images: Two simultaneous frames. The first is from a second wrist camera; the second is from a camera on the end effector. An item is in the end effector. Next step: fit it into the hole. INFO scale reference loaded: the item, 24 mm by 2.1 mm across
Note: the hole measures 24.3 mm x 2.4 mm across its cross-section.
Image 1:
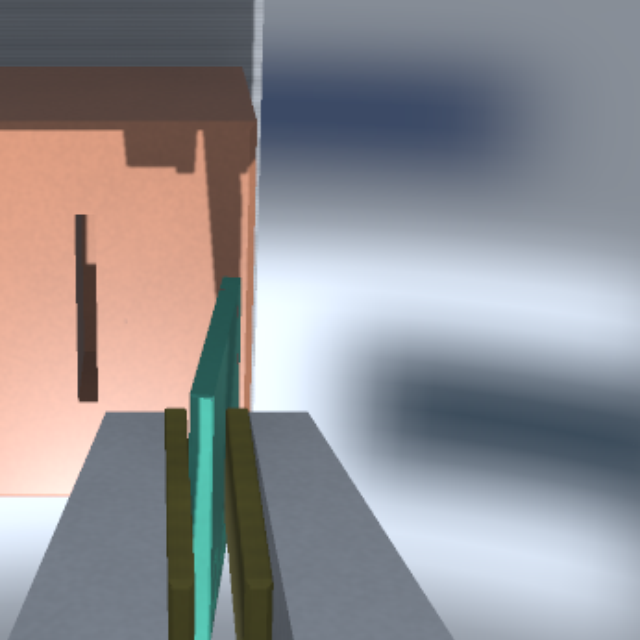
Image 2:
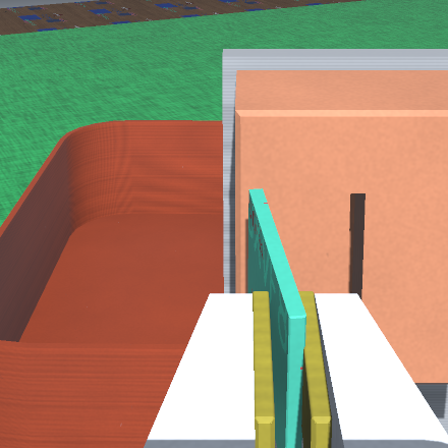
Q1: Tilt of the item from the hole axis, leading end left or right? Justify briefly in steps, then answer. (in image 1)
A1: Leading end at (230, 377)
30 mm back along its center line: (202, 512)
If it were straight, that would be at (250, 544)
The difference has a component of 48.7 px left
At about 11.16 px/mm, that's 48.7 / 11.16 = 4.4 mm
Its tail end leans asin(4.4 / 30) = 8° that way, so its leading end points right
Answer: right
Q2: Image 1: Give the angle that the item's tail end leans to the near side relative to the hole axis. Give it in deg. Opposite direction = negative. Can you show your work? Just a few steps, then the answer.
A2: If it were straight, the item would be seen about 29° from end-on
It's seen about 24° from end-on
Its tail end leans 29 - 24 = 5° to the near side, so its leading end points to the far side
Answer: +5
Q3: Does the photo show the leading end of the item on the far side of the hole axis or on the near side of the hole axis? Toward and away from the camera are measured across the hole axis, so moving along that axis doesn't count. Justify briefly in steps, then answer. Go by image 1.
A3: Image 1: leading end at (230, 377), hole at (86, 310)
Image 2: leading end at (254, 257), hole at (355, 262)
Let g be the gap along the axis, d the offset away from image 1's camera, and s the offset to the right in image 1
s ≈ 16.7 mm
In image 1 it looks 5.6 mm out along the axis: 0.44 g + 0.89 d - 0.12 s = 5.6
In image 2 it looks -4.3 mm out along the axis: 0.46 g - 0.86 d - 0.23 s = -4.3
Solving: g = 7.8 mm, d = 4.7 mm
Answer: far side
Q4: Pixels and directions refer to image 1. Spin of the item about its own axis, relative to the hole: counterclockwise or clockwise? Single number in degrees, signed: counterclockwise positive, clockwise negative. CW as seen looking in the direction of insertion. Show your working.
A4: Across its leading end, its midline runs from (221, 377) to (239, 378)
Matched to the hole, that would run from (221, 377) to (239, 378)
So it's rolled about 0°
Answer: 0
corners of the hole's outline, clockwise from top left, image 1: (74, 214), (95, 214), (98, 401), (78, 401)
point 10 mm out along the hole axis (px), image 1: (81, 350)
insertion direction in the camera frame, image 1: [0.00, -0.27, 0.96]
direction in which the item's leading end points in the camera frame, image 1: [0.15, -0.17, 0.98]
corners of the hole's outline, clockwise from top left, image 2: (350, 193), (365, 193), (360, 328), (346, 328)
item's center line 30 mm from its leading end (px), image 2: (292, 389)
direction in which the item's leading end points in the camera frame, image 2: [-0.15, -0.33, 0.93]
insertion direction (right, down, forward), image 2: [0.00, -0.24, 0.97]
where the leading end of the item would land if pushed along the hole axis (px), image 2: (254, 236)
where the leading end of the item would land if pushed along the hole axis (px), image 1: (226, 346)
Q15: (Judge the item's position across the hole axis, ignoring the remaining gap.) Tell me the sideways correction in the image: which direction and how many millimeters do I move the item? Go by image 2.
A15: Right, 15.9 mm
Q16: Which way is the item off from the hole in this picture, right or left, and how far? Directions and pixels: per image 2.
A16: Left, 15.9 mm
